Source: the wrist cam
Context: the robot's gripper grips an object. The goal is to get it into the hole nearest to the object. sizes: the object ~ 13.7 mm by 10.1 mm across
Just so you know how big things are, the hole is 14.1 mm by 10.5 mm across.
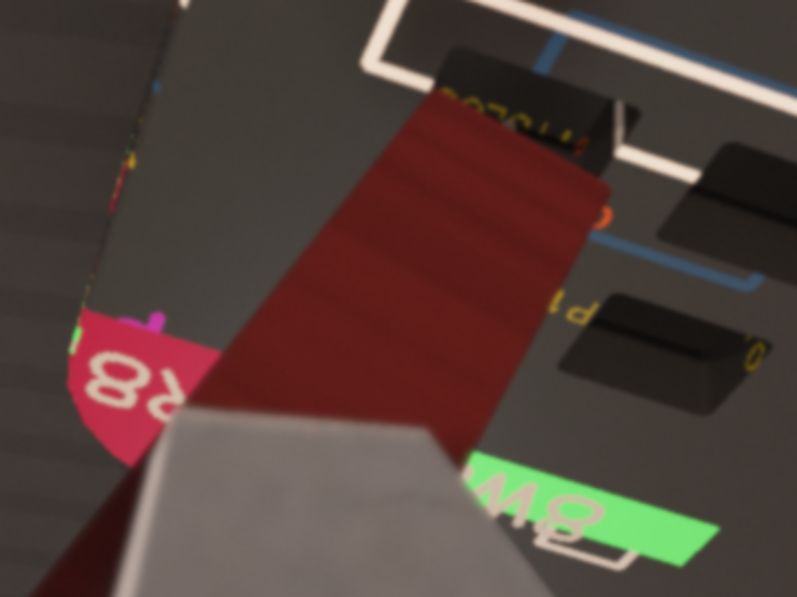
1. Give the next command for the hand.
Tilt the object's back end 14 degrees right and 15 degrees away from the camera, pivoting on its tip. Shift the object 0.001 m right. Then guide it straight in.
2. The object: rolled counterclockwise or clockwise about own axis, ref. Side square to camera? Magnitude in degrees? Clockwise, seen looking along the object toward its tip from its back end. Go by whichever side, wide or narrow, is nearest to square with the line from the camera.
Counterclockwise, 3 degrees
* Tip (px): [490, 195]
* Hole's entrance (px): [517, 132]
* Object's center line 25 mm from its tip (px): [360, 394]
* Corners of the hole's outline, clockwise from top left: [453, 42], [646, 110], [576, 212], [396, 152]
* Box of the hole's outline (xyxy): [396, 42, 646, 212]
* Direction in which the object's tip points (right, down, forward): [0.41, -0.59, 0.70]
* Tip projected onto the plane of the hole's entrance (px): [496, 129]
